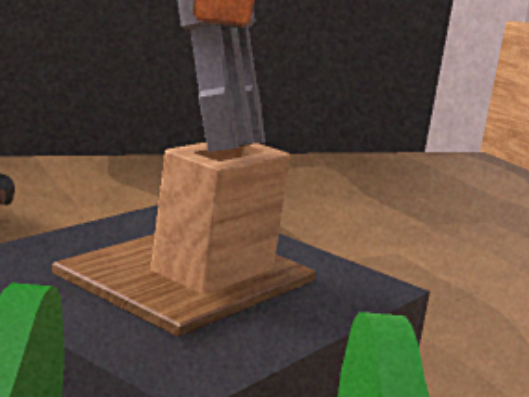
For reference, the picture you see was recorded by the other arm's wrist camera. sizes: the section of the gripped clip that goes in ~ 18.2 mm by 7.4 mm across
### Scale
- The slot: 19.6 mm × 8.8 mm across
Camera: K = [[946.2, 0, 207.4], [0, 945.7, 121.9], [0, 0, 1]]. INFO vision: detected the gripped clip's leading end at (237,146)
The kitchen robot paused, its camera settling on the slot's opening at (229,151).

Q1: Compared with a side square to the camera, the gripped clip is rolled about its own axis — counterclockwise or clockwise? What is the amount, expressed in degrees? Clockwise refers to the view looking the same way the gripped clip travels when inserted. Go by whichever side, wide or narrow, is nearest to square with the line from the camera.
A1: 27.4° clockwise
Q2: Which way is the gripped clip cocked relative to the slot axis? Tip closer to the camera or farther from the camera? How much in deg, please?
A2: 12.8° closer
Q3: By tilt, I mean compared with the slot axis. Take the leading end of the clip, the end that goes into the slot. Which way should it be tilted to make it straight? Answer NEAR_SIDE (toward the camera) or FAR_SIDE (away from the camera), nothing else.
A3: FAR_SIDE
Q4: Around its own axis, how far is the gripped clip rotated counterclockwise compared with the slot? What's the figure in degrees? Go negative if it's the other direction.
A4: +10.9
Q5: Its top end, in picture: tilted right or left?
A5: left
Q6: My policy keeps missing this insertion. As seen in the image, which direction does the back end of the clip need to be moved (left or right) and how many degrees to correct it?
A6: Right, 16.2 degrees
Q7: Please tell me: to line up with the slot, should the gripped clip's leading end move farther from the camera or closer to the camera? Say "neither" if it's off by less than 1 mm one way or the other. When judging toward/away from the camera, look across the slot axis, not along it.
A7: farther
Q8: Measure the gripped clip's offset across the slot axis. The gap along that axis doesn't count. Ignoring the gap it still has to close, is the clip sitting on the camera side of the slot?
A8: Yes
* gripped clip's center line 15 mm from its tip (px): (228,85)
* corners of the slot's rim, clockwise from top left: (190,152), (239,142), (267,151), (218,161)
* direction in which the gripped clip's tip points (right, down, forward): [0.14, 0.99, 0.00]
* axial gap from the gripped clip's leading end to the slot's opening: 3.0 mm
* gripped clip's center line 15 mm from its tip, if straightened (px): (245,86)
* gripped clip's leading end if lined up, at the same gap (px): (231,140)
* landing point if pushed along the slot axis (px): (235,158)
